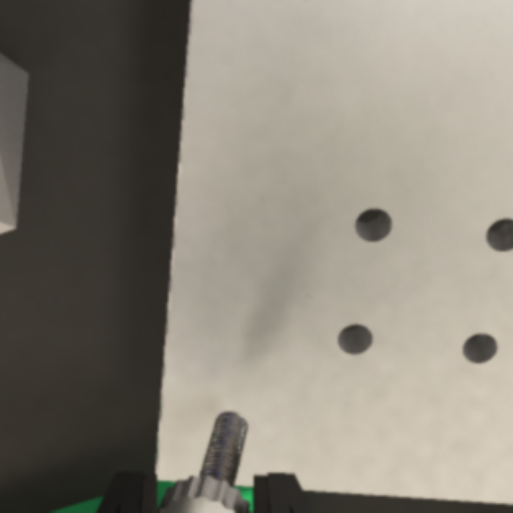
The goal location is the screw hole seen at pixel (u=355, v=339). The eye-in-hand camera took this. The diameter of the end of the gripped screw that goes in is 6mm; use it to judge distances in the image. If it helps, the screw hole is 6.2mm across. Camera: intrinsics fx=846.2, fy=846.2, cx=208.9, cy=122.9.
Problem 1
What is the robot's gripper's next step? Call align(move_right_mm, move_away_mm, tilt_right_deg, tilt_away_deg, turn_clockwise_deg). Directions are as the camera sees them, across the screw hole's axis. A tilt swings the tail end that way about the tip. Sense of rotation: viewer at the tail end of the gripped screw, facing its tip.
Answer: align(23.4, -8.3, 11, 2, 0)
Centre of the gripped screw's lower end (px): (232, 424)
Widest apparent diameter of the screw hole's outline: 35 px
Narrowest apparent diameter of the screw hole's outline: 30 px
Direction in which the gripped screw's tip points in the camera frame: [0.20, -0.32, 0.93]
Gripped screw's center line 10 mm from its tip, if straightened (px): (233, 465)
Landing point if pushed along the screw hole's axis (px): (231, 395)
